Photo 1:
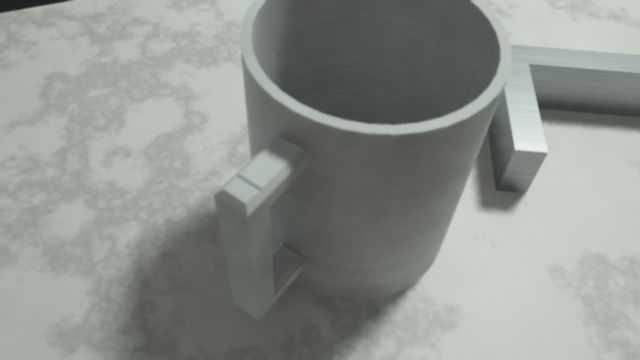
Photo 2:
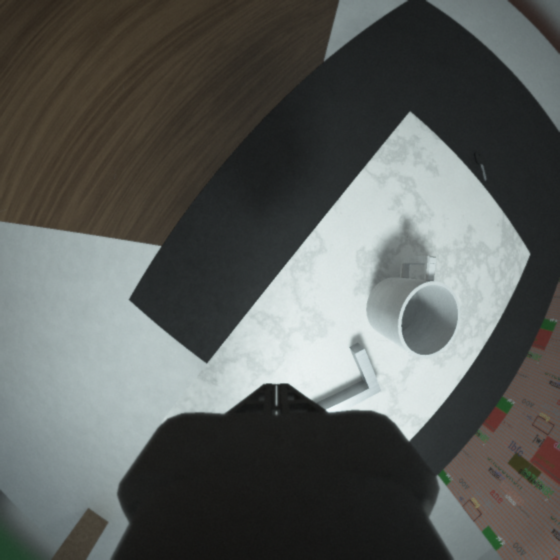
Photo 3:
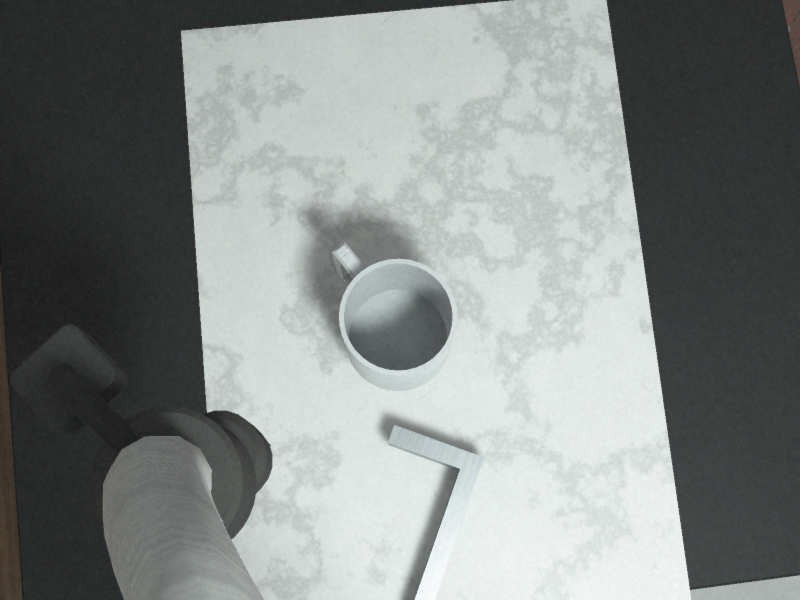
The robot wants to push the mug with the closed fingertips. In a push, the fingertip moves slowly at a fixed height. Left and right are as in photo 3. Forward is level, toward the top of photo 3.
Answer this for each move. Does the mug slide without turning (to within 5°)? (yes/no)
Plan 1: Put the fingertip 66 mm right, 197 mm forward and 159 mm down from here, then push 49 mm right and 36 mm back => no
